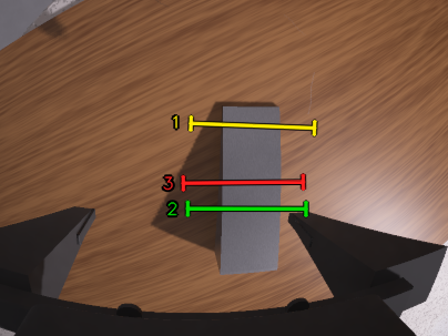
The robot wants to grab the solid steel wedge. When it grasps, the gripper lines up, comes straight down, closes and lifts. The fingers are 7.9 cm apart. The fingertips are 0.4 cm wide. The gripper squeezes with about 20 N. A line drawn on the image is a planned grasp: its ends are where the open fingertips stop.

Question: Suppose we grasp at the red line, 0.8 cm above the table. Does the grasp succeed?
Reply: Yes.
